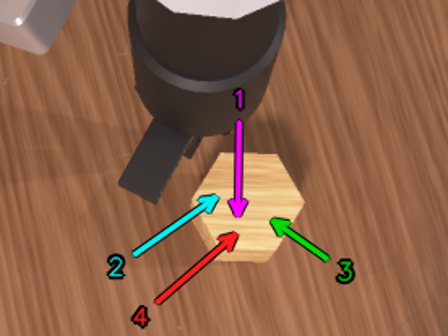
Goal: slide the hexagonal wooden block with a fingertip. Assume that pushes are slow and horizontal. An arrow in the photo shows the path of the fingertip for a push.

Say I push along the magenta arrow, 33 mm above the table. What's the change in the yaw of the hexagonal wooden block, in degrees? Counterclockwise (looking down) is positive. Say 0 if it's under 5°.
33
